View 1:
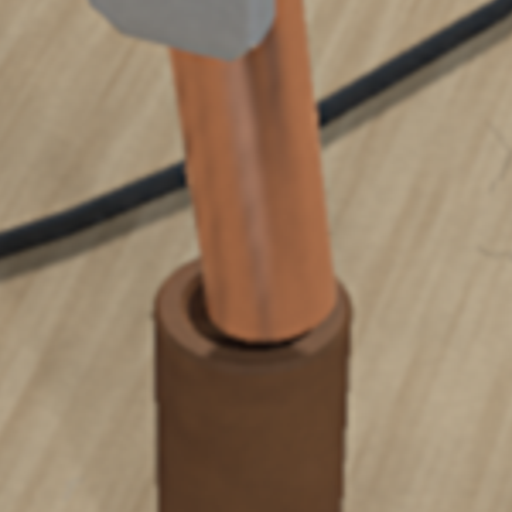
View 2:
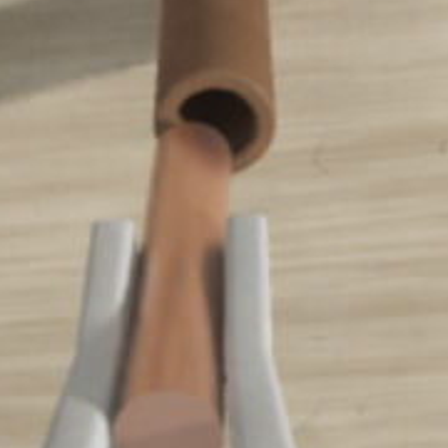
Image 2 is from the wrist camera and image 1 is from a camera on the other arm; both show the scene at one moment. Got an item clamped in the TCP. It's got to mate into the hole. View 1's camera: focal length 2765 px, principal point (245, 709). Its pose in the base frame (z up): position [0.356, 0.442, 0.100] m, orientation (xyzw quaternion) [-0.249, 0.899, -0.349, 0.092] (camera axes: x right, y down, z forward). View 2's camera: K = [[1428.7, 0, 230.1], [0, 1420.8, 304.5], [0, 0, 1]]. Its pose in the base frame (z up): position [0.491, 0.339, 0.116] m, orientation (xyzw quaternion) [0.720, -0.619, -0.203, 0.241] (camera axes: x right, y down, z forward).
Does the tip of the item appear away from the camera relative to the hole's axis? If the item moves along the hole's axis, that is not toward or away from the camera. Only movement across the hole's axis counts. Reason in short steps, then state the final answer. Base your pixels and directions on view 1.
View 1: leading end at (271, 299), hole at (252, 304)
View 2: leading end at (192, 158), hole at (214, 126)
Let g be the gap along the axis, d the offset away from view 1's camera, and s the offset to the right in view 1
s ≈ 1.1 mm
In view 1 it looks 0.3 mm out along the axis: 0.77 g + 0.63 d = 0.3
In view 2 it looks -2.2 mm across the axis (right is positive): 0.93 d + 0.37 s = -2.2
Solving: g = 2.7 mm, d = -2.8 mm
Answer: no

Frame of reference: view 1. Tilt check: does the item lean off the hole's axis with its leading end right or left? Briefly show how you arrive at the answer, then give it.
Leading end at (271, 299)
10 mm back along its center line: (253, 158)
If it were straight, that would be at (274, 161)
The difference has a component of 21.5 px left
At about 17.65 px/mm, that's 21.5 / 17.65 = 1.2 mm
Its rear end leans asin(1.2 / 10) = 7° that way, so its leading end points right
Answer: right
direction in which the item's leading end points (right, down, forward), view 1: [0.11, 0.69, 0.71]
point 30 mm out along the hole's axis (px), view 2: (214, 308)
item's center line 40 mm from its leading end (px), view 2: (173, 378)
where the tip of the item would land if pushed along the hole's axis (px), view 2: (192, 144)
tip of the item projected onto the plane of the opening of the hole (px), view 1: (271, 334)

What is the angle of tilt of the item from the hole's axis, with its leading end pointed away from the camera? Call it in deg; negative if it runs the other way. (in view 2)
7

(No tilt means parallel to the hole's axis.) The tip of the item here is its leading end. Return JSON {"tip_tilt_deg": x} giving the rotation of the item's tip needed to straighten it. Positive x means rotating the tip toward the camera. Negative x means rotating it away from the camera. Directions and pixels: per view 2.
{"tip_tilt_deg": 7}
